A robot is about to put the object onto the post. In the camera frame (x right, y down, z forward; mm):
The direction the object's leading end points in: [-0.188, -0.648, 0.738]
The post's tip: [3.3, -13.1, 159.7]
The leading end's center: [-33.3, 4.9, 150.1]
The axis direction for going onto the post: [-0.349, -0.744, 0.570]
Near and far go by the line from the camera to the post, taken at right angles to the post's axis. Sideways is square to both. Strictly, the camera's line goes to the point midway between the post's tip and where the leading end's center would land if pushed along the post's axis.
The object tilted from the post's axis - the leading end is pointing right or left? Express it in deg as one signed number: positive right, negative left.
7
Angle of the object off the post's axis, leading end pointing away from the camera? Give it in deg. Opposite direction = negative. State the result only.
13
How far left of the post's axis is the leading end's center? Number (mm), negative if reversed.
41.3
